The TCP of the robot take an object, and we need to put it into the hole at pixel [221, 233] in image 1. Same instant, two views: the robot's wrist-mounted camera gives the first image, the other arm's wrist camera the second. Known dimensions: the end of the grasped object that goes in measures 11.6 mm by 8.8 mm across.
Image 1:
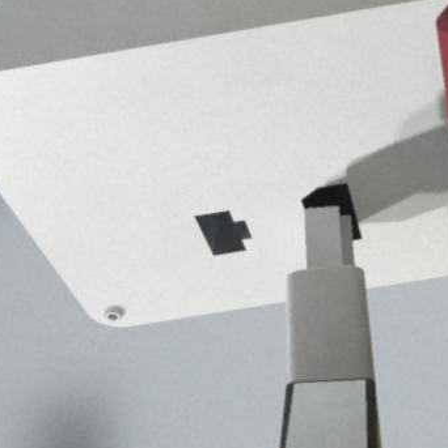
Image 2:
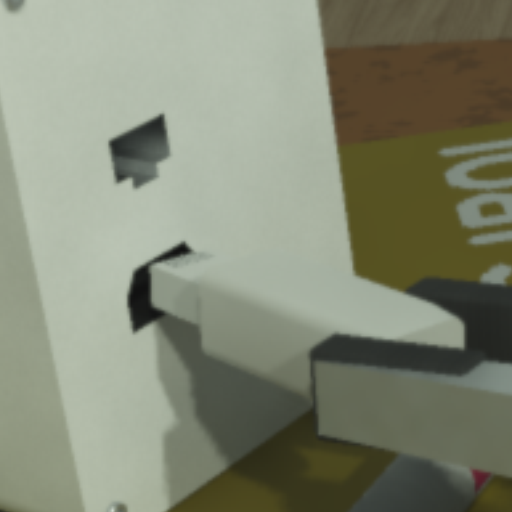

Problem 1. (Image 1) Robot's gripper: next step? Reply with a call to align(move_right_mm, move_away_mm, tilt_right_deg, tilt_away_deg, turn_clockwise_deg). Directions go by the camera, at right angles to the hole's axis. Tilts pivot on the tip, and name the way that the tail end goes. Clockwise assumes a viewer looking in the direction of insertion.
align(-20.1, 7.3, -3, -9, -8)

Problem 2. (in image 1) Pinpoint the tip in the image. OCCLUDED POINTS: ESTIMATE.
[323, 224]

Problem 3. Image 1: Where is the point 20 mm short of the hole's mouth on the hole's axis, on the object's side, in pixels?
[210, 312]

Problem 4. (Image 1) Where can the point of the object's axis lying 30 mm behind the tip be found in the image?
[331, 363]

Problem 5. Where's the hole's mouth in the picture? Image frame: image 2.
[140, 148]

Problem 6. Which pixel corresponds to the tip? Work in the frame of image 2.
[180, 276]

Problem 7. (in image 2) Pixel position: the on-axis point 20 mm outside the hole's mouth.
[239, 167]

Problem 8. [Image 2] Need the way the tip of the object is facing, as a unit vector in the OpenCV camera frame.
[-0.72, -0.23, 0.66]

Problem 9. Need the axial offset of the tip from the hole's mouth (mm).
2.9 mm

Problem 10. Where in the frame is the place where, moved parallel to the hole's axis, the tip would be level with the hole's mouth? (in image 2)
[166, 273]

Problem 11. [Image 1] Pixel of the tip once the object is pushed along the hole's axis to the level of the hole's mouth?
[323, 214]
